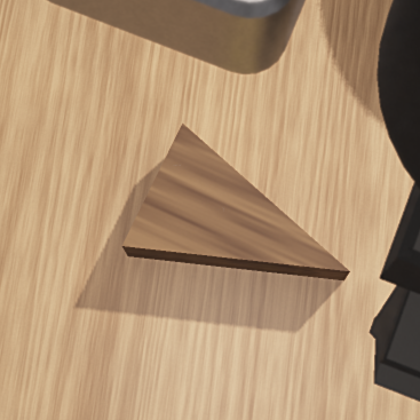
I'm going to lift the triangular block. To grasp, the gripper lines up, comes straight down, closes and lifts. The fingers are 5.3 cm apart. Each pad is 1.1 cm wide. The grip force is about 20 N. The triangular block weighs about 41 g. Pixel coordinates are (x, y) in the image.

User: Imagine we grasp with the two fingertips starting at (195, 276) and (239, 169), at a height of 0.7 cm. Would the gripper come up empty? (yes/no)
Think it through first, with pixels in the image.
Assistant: Way in: clear.
The fingers overlap it by 1.7 cm from their tips.
Width at the pads: 4.3 cm
Once gripped, the pads press on it about 20° from head-on.
Weight: about 41 g
Center of mass: (218, 218), 0.0 cm horizontally from the middle of where it's gripped
The pads can hold that.
Answer: no
